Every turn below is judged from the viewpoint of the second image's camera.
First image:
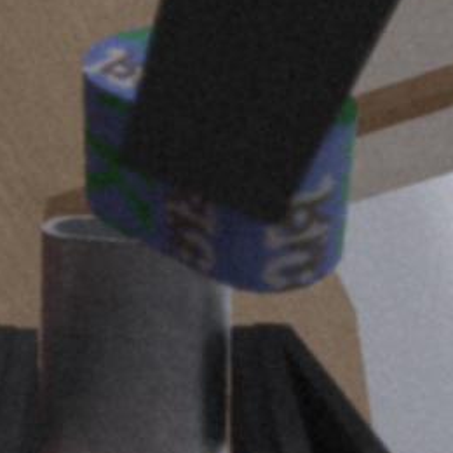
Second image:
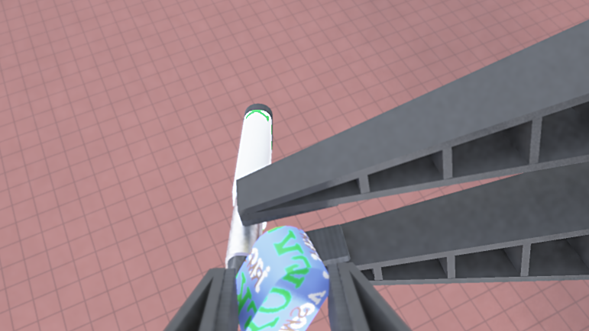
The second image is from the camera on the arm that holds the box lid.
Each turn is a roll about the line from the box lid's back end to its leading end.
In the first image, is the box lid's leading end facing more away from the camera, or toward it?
Away
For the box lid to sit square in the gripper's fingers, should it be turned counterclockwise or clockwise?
Counterclockwise
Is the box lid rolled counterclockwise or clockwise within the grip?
Clockwise
